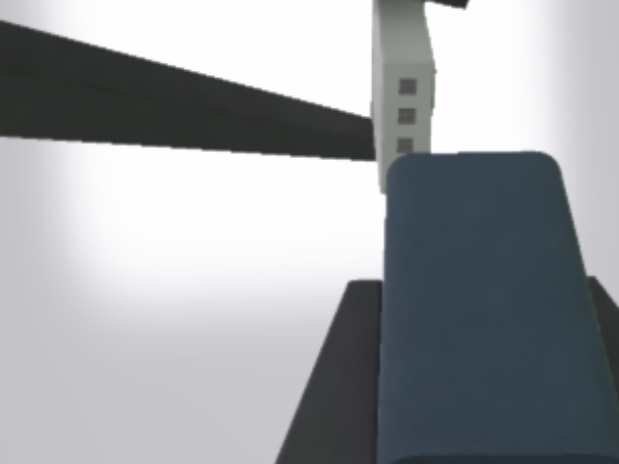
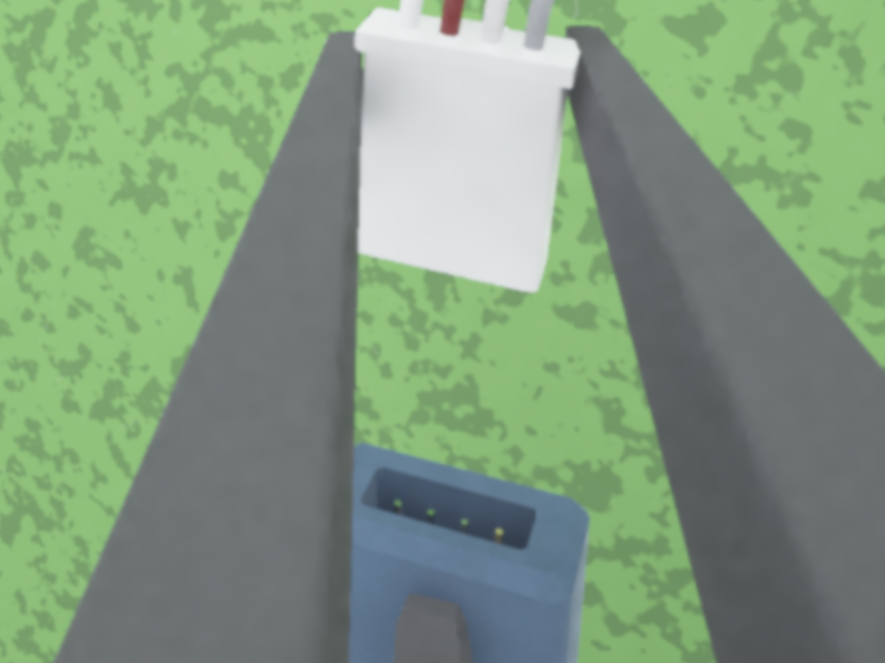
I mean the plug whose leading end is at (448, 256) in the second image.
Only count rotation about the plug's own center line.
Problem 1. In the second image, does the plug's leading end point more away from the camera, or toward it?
away

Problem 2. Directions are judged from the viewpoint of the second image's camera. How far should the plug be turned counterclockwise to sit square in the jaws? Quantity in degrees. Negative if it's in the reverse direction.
+16

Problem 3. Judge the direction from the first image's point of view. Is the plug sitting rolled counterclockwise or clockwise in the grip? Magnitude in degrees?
counterclockwise, 16°

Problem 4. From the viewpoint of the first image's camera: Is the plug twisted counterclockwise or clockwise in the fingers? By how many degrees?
counterclockwise, 16°
